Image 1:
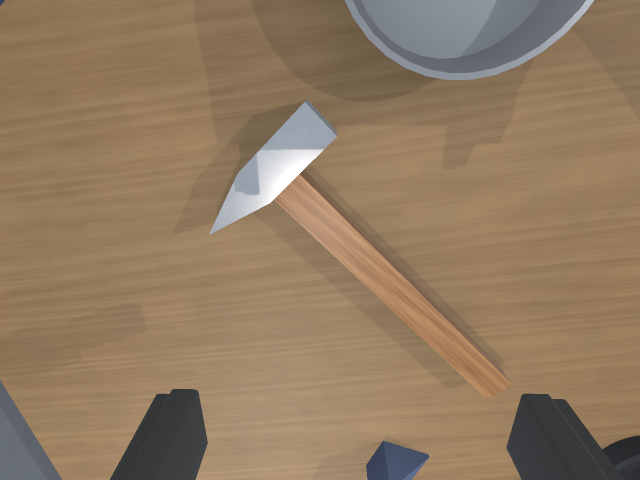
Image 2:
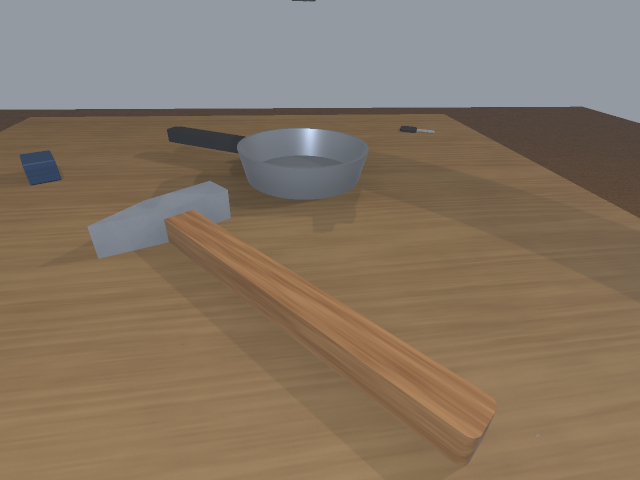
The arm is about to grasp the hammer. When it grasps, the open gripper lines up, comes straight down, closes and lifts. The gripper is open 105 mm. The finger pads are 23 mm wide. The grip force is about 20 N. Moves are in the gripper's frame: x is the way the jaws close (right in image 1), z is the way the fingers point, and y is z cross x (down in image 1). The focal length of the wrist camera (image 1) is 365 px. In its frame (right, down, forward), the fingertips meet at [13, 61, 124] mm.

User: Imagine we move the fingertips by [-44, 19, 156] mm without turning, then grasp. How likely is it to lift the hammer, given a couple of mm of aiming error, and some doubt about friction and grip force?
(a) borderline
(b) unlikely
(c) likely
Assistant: b
